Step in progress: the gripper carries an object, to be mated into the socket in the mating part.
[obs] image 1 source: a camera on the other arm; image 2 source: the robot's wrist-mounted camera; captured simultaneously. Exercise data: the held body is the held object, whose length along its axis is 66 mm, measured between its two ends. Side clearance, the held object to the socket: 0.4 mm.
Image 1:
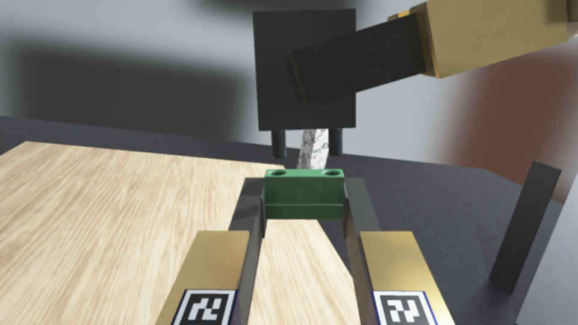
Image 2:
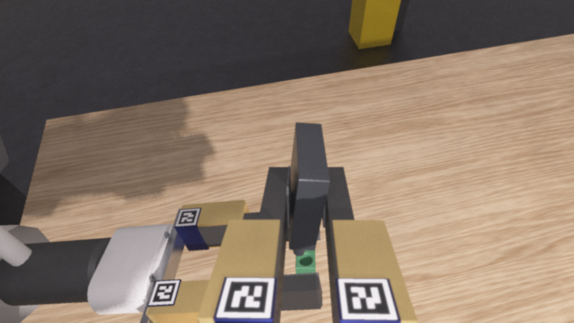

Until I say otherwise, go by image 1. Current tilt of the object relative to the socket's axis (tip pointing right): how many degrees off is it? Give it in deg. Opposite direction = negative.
2
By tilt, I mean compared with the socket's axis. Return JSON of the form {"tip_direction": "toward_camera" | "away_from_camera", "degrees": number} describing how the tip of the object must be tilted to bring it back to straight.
{"tip_direction": "away_from_camera", "degrees": 7}
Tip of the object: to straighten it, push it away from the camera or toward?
Away
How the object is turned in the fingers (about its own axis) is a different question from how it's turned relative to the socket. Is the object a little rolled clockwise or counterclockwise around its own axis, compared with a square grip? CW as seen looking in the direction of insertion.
counterclockwise
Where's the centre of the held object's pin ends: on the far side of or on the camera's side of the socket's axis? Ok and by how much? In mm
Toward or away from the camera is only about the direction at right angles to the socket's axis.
camera's side, 4.7 mm
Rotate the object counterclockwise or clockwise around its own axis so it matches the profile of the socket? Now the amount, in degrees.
clockwise, 3°
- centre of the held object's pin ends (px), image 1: (307, 156)
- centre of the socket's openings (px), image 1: (304, 172)
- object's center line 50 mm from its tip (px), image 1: (304, 50)
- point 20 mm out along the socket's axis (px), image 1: (304, 134)
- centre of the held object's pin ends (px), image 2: (297, 232)
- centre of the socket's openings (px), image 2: (305, 240)
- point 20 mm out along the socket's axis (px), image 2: (305, 220)
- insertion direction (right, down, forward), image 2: [0.02, 0.74, 0.67]
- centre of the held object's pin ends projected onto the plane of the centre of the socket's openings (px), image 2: (298, 242)
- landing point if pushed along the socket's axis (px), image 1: (307, 175)
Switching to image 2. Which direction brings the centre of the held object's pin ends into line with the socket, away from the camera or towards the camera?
away
